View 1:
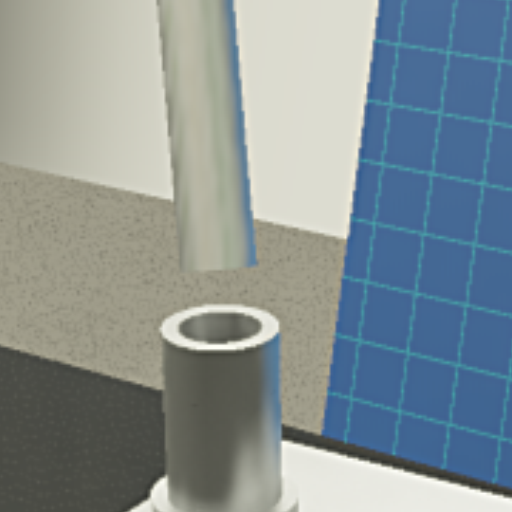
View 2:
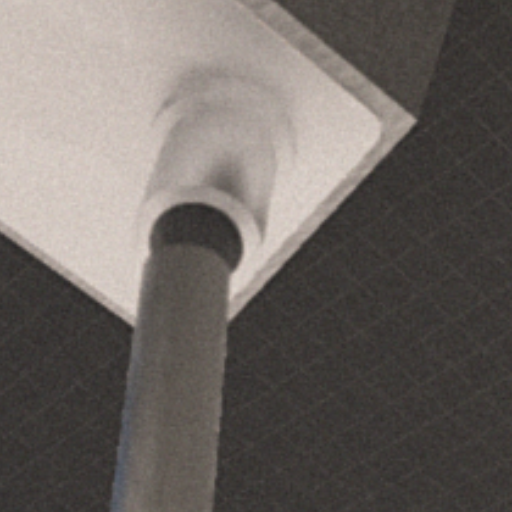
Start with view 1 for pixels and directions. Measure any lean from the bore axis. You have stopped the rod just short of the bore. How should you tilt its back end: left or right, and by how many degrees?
Right, 3°
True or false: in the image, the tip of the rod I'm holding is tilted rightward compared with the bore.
True
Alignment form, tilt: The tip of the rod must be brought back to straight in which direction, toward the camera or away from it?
The tip must be brought back 20° away from the camera.
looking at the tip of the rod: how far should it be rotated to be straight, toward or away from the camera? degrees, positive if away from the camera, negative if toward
+20°
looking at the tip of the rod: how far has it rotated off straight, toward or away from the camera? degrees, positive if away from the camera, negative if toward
-20°
